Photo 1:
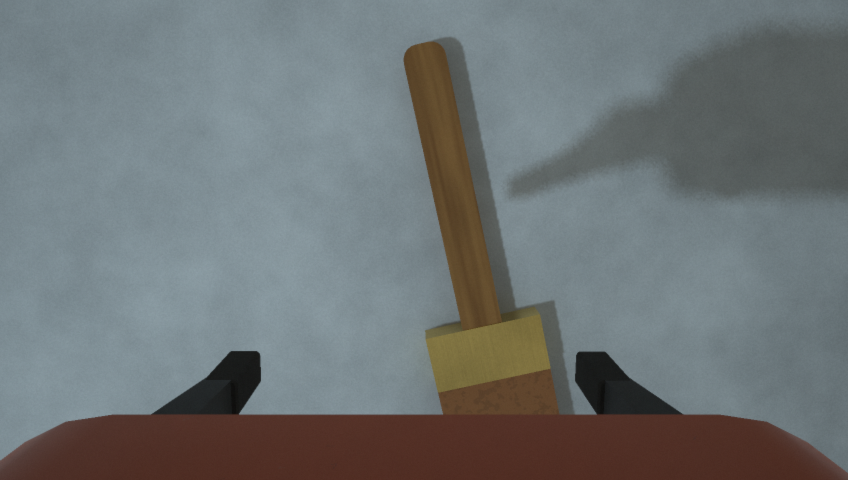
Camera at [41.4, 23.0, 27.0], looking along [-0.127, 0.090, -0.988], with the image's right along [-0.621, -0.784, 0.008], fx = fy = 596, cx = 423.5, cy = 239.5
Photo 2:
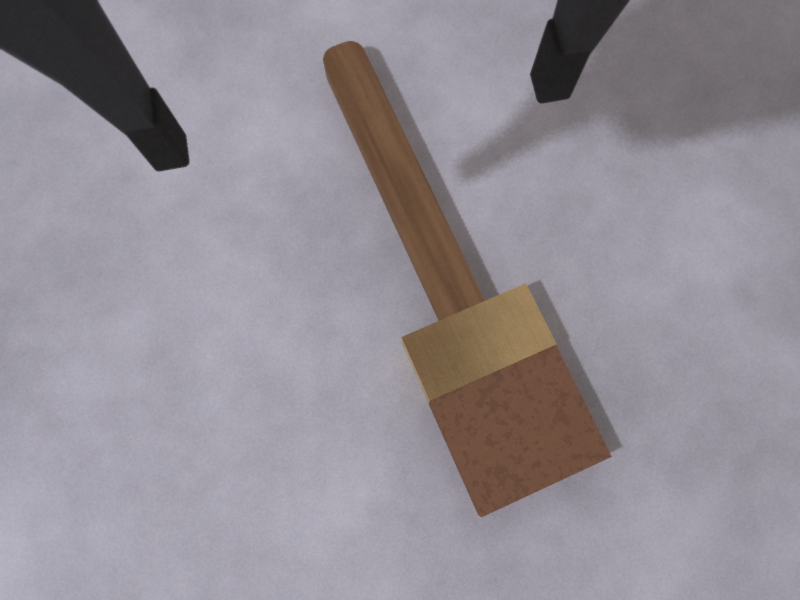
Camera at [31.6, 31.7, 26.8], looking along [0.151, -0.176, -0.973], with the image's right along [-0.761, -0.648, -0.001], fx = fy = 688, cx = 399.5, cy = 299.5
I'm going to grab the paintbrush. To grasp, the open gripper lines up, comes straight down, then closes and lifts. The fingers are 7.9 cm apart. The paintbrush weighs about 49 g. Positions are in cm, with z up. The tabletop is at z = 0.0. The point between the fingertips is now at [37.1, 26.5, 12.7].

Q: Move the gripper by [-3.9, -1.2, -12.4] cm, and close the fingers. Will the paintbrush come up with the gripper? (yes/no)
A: yes

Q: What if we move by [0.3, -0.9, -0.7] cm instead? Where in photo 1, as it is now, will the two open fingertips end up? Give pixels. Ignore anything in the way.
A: [285, 329] and [588, 329]
